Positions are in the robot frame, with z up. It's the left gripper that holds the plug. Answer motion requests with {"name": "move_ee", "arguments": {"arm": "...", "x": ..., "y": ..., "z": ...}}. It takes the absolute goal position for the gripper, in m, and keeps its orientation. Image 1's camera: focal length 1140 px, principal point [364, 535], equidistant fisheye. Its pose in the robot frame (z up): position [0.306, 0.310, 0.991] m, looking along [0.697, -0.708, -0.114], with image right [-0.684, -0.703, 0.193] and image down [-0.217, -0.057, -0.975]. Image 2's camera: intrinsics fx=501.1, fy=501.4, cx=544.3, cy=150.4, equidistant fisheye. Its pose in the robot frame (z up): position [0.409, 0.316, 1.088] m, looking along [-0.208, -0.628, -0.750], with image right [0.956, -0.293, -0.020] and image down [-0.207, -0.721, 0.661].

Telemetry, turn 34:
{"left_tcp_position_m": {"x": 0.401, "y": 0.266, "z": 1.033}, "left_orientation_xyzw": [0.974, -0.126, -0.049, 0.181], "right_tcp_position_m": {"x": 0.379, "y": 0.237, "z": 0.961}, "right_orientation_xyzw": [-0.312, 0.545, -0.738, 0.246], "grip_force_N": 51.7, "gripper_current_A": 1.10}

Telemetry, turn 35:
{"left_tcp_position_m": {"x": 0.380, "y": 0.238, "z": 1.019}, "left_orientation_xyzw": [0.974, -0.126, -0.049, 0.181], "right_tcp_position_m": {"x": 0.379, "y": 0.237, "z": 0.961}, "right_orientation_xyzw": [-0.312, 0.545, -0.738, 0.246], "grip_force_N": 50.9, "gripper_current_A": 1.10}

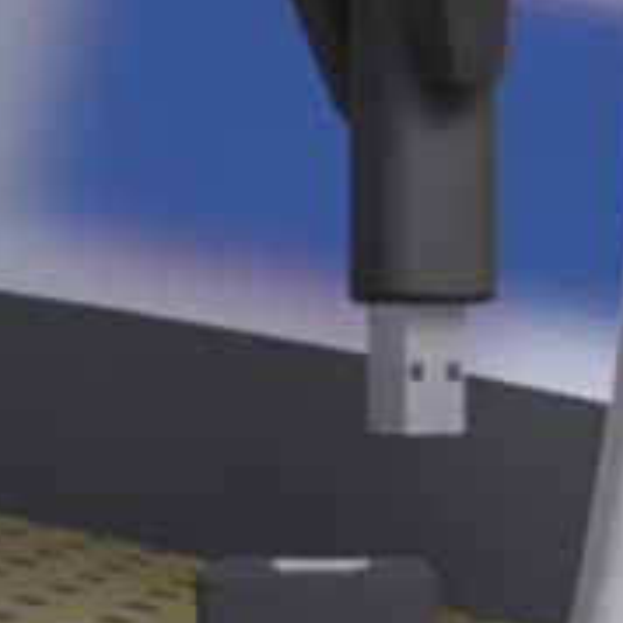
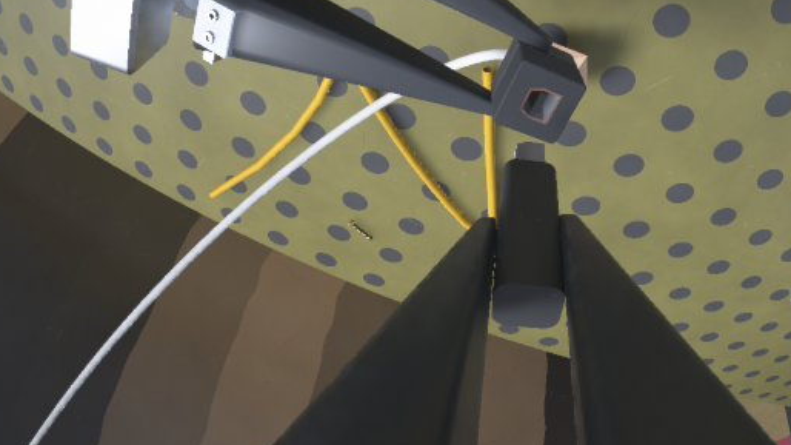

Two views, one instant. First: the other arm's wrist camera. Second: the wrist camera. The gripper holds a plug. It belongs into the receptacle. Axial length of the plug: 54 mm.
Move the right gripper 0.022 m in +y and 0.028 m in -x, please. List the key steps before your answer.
Now at {"x": 0.379, "y": 0.237, "z": 0.961}
Move by {"x": -0.028, "y": 0.022, "z": 0.000}
x: 0.379 - 0.028 = 0.351
y: 0.237 + 0.022 = 0.259
z: 0.961 + 0.000 = 0.961
Answer: {"name": "move_ee", "arguments": {"arm": "right", "x": 0.351, "y": 0.259, "z": 0.961}}

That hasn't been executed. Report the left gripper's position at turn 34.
{"x": 0.401, "y": 0.266, "z": 1.033}
